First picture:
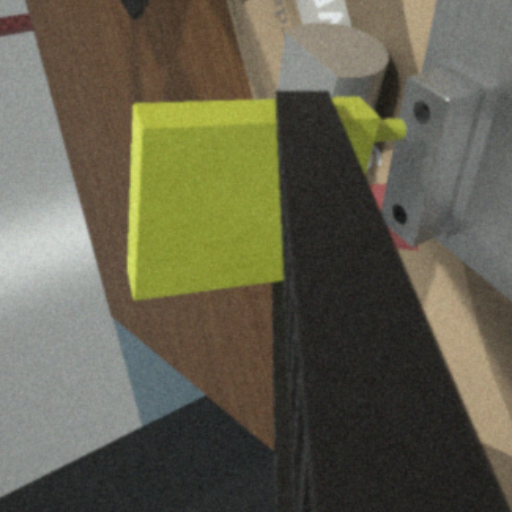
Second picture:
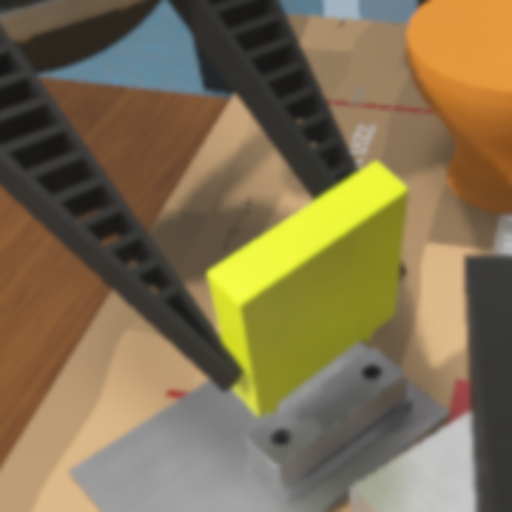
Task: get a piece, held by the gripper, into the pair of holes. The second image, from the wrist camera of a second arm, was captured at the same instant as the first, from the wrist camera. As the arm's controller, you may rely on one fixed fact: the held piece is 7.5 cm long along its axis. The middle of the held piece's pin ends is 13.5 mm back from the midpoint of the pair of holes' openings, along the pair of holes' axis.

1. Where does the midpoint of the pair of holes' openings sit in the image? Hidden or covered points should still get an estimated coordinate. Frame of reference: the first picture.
(410, 166)
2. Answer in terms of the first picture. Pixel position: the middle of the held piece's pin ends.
(385, 185)
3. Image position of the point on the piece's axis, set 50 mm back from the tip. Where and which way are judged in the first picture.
(225, 199)
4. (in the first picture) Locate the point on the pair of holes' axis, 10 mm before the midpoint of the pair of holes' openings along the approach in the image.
(385, 175)
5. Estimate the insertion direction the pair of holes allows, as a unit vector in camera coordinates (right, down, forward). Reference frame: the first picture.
[0.86, -0.24, 0.46]
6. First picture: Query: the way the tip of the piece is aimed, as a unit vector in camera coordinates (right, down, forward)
[0.95, -0.04, 0.32]
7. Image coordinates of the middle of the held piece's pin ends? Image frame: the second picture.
(317, 369)
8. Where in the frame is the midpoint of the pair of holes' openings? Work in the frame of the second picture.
(328, 403)
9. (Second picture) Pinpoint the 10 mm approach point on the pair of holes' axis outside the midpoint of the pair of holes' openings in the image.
(325, 383)
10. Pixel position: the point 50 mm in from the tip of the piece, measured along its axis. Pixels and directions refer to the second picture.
(314, 283)
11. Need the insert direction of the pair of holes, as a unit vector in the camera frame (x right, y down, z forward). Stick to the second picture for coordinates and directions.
[0.01, 0.69, 0.73]
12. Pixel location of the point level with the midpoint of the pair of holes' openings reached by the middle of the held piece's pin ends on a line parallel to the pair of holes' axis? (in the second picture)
(321, 396)
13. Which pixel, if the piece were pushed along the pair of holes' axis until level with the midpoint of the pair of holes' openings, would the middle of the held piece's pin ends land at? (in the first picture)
(418, 173)
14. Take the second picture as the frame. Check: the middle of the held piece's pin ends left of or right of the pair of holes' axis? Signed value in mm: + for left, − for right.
1.9
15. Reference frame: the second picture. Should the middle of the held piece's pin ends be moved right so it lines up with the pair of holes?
Yes
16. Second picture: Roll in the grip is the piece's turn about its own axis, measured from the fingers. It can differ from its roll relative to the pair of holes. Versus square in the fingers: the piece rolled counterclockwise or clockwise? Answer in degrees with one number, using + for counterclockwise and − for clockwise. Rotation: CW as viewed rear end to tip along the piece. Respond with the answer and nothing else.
1
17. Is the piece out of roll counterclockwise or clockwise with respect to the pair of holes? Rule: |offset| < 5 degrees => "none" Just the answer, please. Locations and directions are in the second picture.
none
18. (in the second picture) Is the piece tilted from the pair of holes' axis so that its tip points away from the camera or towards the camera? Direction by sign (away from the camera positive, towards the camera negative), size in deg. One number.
14
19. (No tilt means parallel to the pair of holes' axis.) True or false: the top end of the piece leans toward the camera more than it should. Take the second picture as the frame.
True
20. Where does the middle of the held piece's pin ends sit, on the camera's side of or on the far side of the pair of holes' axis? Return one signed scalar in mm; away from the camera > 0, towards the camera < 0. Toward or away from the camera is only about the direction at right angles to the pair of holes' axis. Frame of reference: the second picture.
3.3
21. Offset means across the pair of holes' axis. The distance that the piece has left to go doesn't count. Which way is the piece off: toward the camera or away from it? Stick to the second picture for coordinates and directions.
Away from the camera, 3.3 mm.
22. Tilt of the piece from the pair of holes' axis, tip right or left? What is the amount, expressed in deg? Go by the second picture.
Left, 3 degrees
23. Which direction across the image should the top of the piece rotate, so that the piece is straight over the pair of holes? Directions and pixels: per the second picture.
Left
